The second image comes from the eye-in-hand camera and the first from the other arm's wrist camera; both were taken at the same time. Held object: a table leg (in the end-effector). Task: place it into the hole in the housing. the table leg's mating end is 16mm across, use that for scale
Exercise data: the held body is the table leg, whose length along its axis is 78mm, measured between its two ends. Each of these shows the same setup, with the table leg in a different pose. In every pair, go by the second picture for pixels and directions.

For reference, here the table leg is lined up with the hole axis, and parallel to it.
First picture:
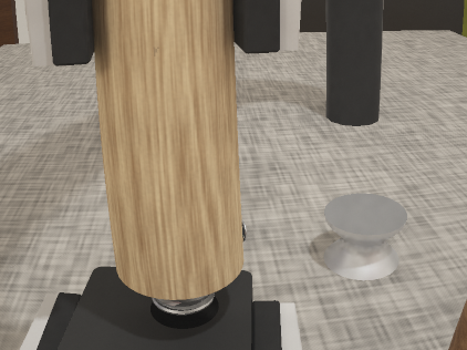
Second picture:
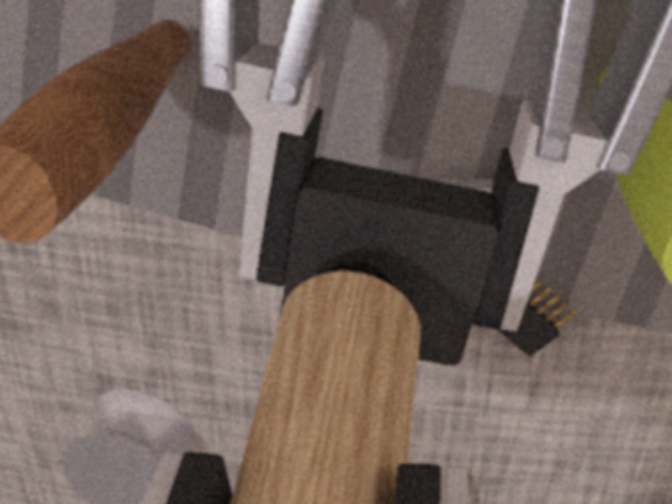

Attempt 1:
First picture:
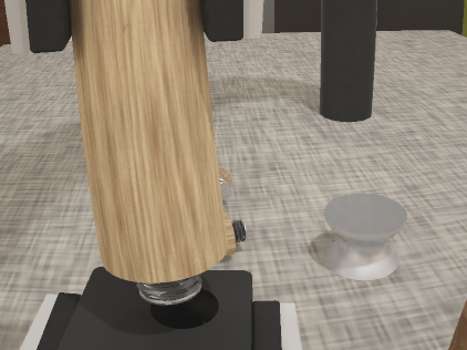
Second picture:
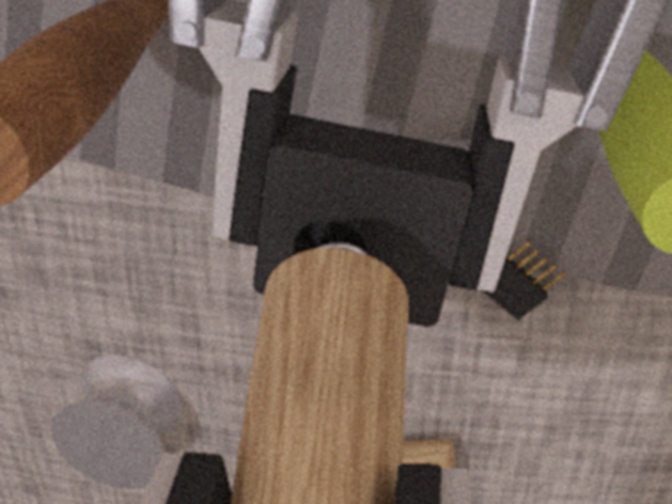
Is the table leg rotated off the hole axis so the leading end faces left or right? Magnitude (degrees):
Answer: 4° left
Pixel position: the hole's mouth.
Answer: [330, 252]

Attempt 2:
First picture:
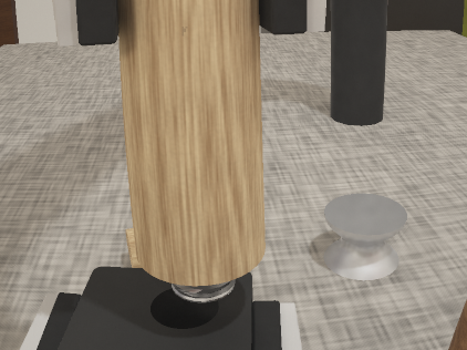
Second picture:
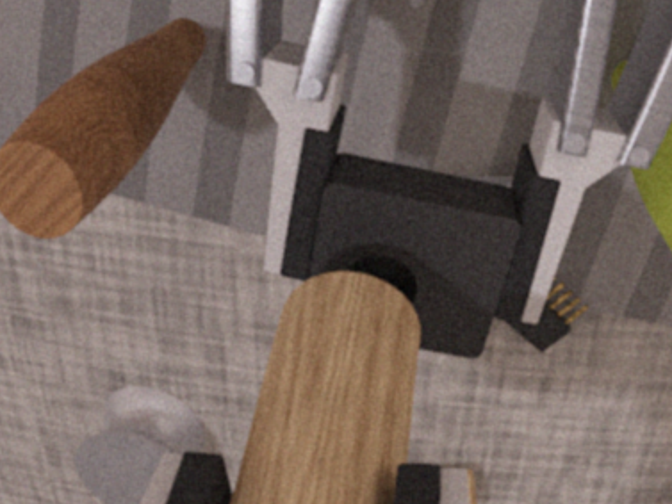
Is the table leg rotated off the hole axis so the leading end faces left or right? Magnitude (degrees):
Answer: 0°
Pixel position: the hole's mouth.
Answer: [380, 286]

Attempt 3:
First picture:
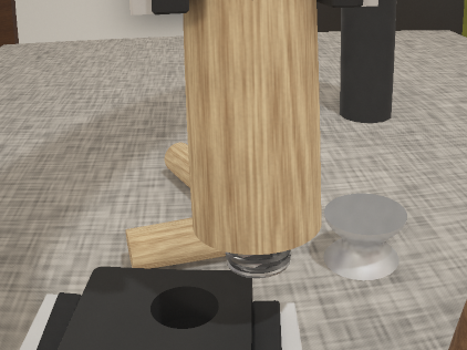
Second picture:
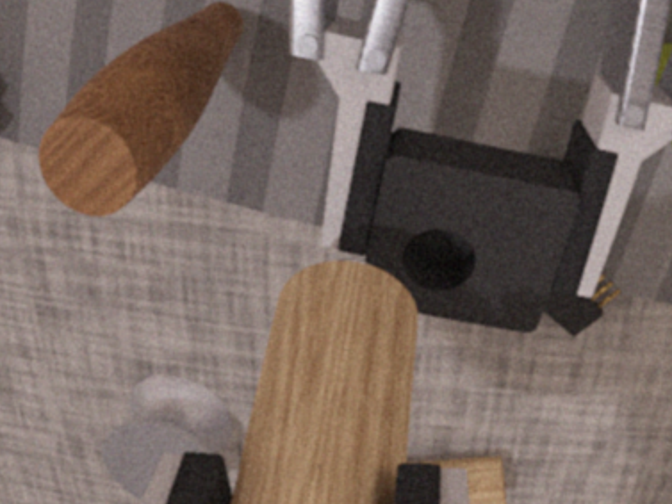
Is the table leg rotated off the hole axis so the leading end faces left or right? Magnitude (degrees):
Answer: 1° left
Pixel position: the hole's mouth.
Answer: [438, 260]

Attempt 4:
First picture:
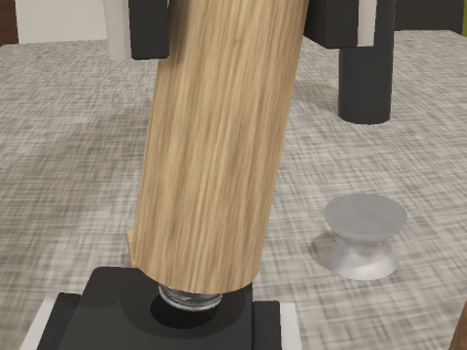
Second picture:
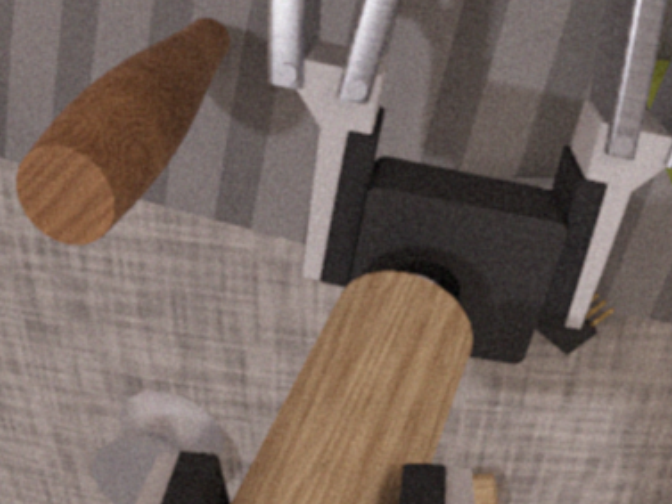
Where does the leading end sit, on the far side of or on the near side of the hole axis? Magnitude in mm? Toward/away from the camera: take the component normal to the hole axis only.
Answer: 1 mm to the near side
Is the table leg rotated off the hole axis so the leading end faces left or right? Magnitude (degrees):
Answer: 11° right
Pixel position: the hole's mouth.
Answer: [423, 292]

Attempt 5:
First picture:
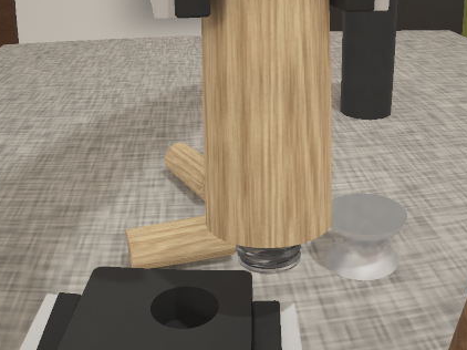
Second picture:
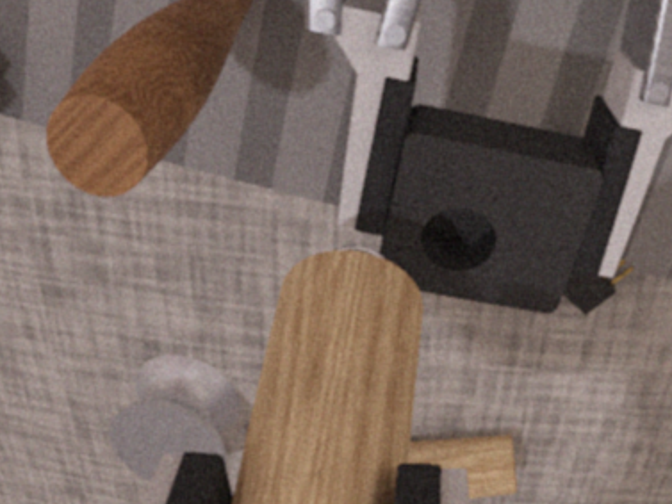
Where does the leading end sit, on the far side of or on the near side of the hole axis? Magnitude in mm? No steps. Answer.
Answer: 4 mm to the far side
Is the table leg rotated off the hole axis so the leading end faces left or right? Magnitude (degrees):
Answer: 0°
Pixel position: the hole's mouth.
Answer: [458, 240]
